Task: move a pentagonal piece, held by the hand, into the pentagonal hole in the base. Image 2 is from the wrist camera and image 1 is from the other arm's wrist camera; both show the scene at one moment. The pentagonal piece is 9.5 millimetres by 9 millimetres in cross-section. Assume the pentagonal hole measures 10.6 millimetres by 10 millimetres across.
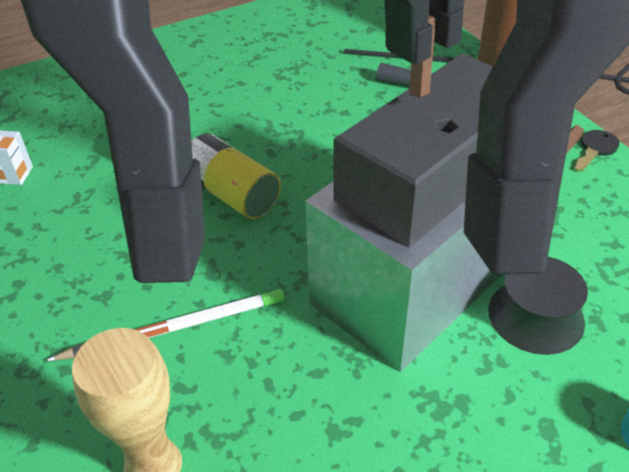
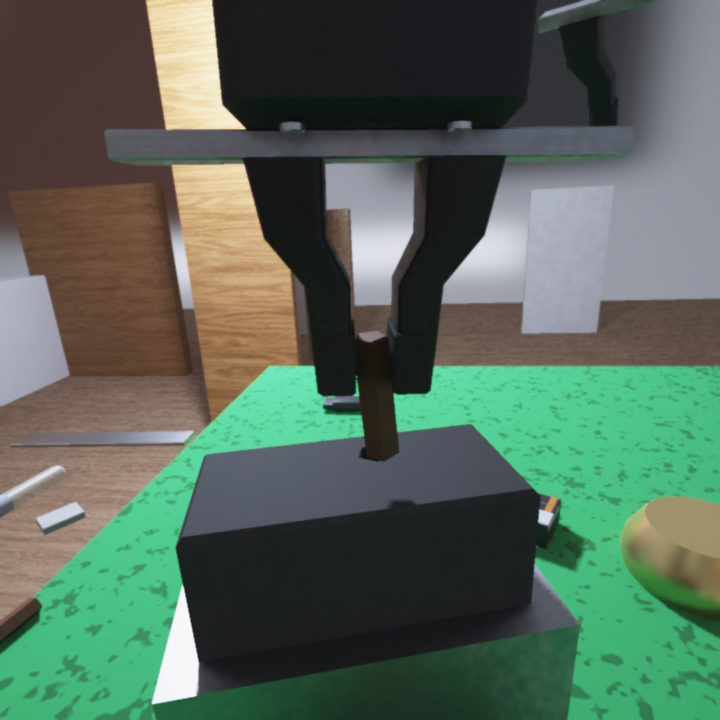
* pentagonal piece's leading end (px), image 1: [418, 93]
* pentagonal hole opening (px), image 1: [446, 125]
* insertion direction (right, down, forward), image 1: [0.02, 0.70, 0.71]
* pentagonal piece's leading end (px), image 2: [382, 453]
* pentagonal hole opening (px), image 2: [374, 452]
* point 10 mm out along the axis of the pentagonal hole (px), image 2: [373, 425]
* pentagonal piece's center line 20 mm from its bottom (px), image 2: [375, 392]
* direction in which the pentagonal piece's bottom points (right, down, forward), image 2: [0.12, 0.91, 0.41]
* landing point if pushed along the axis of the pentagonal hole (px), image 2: [383, 480]
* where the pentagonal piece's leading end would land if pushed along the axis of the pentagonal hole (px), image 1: [417, 109]

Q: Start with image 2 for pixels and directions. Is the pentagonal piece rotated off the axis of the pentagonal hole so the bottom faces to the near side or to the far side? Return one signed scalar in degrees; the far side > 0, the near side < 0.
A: 6

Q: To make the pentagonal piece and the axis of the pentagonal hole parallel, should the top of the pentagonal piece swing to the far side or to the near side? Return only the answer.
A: far side

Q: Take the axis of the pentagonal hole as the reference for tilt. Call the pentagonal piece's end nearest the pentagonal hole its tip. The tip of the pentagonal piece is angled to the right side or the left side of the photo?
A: It is angled to the right side.

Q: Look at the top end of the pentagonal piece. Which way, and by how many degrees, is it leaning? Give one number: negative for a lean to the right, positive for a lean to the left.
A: +4°

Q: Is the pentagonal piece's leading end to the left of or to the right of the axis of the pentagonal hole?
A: right

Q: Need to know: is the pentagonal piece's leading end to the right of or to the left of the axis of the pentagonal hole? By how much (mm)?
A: 2.6 mm right

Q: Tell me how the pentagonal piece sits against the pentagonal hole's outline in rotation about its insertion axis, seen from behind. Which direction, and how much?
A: Clockwise, 7 degrees

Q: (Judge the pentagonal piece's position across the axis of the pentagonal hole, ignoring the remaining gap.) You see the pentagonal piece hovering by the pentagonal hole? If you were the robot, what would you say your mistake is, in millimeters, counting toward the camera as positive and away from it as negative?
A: +17.4 mm
